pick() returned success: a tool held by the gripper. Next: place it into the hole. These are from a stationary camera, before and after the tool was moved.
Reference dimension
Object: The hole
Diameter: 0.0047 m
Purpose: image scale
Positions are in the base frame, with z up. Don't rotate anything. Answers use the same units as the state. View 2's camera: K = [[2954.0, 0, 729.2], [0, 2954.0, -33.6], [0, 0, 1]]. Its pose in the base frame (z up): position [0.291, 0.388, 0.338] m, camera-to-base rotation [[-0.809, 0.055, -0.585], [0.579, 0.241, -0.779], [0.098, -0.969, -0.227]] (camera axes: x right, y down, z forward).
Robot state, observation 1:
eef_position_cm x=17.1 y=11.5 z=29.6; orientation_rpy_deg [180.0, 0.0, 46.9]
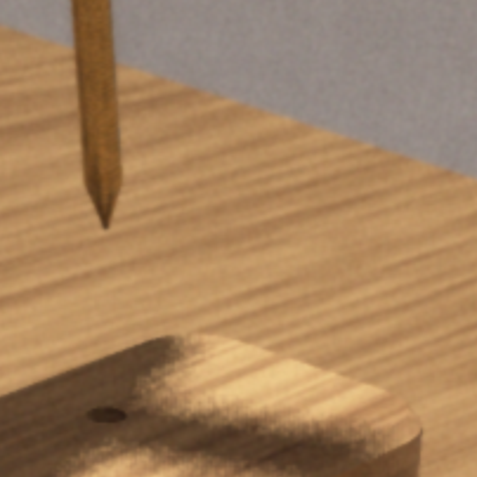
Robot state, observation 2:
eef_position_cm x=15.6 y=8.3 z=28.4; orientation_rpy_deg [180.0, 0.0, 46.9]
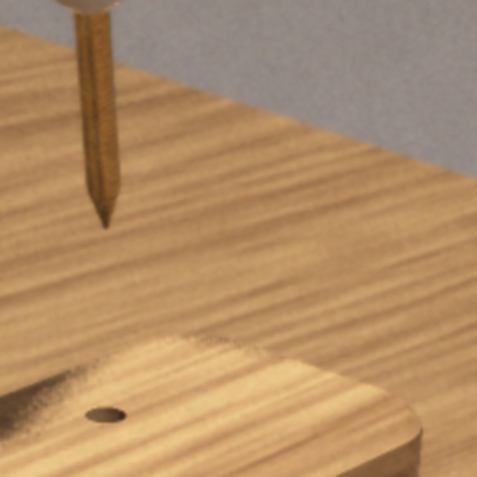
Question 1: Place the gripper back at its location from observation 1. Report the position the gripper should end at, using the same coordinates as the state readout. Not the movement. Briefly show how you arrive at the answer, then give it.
Now at x=15.6 y=8.3 z=28.4
Move by x=1.5 y=3.2 z=1.2
x: 15.6 + 1.5 = 17.1
y: 8.3 + 3.2 = 11.5
z: 28.4 + 1.2 = 29.6
So: x=17.1 y=11.5 z=29.6
